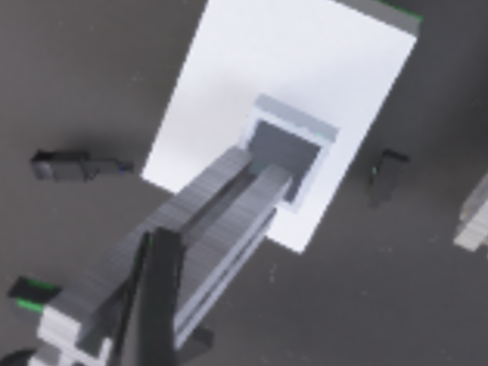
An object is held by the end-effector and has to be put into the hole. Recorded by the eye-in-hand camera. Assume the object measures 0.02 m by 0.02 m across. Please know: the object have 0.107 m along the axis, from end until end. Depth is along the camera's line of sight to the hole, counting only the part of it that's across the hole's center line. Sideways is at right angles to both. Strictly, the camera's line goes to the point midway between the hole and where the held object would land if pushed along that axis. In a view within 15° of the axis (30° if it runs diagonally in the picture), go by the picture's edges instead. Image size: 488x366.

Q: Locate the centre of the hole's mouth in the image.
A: (275, 161)
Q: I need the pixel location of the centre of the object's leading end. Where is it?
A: (251, 187)
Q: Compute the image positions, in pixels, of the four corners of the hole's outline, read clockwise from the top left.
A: (257, 116), (321, 146), (292, 204), (230, 175)
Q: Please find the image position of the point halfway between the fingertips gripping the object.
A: (140, 298)
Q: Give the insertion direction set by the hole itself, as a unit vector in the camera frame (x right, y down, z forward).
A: [0.30, -0.43, 0.85]
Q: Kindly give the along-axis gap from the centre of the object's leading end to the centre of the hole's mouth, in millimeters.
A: 3.1 mm
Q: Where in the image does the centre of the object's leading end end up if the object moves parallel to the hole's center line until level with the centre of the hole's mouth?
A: (253, 184)
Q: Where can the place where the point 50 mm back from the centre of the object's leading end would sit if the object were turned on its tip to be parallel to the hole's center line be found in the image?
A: (210, 262)
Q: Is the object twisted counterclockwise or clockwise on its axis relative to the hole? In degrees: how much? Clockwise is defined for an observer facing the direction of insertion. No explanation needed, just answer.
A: counterclockwise, 3°
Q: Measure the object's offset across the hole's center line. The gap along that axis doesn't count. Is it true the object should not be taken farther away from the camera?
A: Yes
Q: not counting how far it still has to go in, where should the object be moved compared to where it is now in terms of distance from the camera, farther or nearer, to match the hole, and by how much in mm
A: nearer, 9.7 mm
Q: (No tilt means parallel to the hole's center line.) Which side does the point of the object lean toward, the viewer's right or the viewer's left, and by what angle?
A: The viewer's right, 6°
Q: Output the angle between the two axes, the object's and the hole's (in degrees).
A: 6°
